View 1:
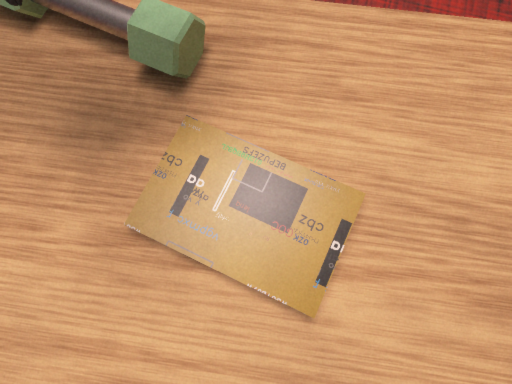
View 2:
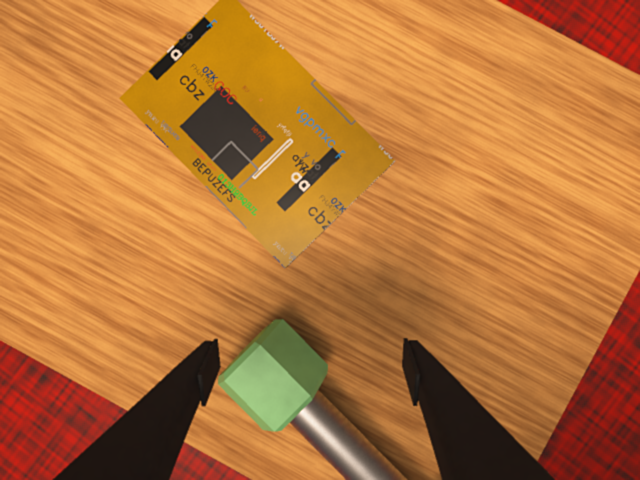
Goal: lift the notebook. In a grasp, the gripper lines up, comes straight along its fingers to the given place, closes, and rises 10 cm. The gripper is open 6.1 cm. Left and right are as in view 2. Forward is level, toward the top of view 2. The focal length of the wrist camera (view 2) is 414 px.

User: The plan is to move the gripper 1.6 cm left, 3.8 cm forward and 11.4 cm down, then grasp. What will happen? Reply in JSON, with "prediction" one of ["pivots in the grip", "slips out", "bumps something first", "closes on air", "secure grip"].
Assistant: {"prediction": "slips out"}

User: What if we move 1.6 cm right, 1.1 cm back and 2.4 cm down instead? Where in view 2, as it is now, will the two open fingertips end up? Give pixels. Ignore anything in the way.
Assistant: [276, 365] and [432, 364]

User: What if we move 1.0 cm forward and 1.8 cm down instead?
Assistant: [231, 314] and [393, 313]

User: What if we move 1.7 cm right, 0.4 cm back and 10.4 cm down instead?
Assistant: [293, 313] and [398, 313]

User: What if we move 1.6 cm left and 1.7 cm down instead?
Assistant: [188, 341] and [351, 340]

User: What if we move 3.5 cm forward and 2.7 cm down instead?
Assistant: [237, 247] and [389, 246]

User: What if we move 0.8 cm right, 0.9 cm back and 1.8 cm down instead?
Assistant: [252, 363] and [414, 363]

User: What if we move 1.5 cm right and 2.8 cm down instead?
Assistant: [274, 334] and [426, 333]

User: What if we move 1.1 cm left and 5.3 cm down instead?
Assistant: [225, 322] and [357, 322]
